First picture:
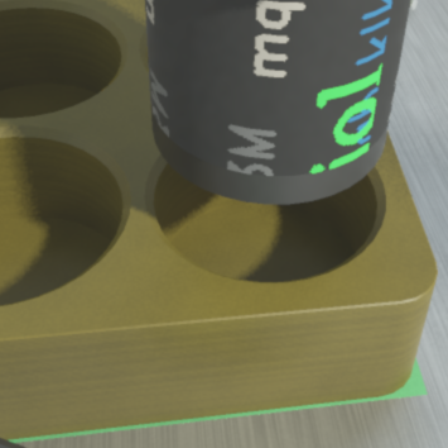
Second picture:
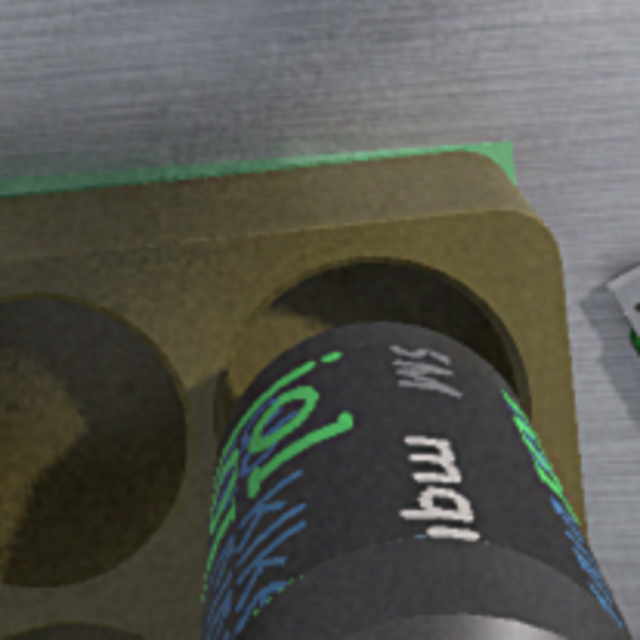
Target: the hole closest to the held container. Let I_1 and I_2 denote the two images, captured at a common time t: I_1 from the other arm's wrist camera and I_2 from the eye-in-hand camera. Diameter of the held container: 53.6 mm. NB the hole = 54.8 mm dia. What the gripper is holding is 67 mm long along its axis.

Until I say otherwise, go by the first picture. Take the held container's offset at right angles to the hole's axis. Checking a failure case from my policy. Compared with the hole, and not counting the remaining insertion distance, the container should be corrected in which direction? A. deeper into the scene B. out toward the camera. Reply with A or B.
B
